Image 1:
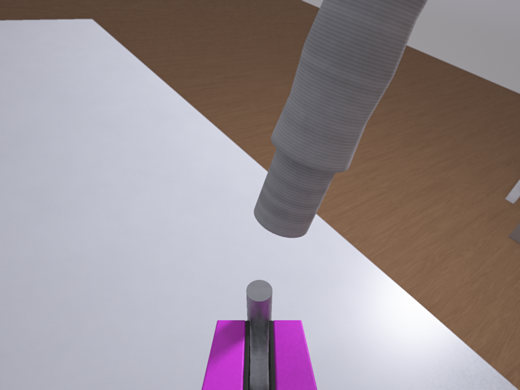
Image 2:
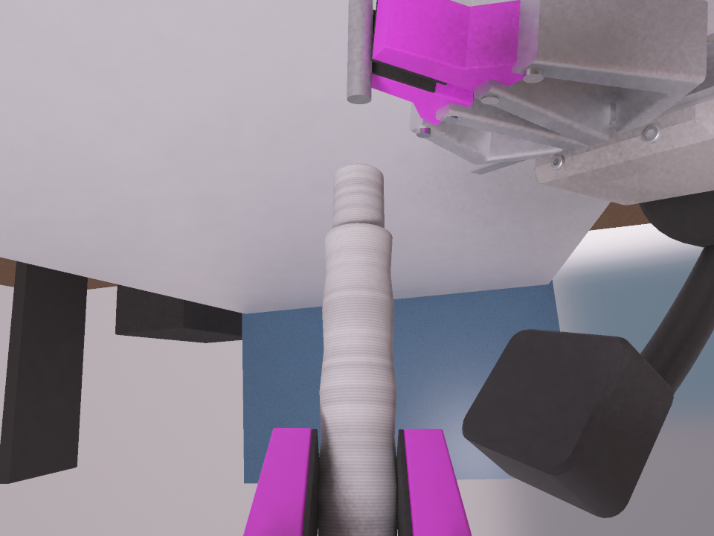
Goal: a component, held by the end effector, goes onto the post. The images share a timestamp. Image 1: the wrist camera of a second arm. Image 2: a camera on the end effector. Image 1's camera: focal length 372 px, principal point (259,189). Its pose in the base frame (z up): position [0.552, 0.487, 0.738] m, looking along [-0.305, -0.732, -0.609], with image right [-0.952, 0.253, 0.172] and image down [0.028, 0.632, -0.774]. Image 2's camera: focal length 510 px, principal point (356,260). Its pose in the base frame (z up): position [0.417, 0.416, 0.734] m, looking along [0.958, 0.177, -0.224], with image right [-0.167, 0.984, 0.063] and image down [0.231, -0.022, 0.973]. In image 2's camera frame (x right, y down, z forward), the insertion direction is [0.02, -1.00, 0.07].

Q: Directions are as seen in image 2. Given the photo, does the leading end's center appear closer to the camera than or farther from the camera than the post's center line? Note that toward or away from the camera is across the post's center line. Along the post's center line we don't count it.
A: Closer

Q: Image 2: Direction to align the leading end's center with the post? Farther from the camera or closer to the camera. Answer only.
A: Farther

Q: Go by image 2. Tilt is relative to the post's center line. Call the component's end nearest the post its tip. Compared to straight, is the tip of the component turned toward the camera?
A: No

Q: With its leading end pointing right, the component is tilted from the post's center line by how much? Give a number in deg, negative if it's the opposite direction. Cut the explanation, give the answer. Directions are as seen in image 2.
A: -1
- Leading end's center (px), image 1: (280,220)
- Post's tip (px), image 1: (259,290)
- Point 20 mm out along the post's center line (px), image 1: (259,226)
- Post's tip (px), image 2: (359,99)
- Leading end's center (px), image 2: (358,176)
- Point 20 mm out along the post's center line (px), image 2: (357,181)
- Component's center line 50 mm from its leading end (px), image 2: (358,399)
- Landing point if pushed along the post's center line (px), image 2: (360,92)
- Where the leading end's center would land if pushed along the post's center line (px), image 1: (277,284)
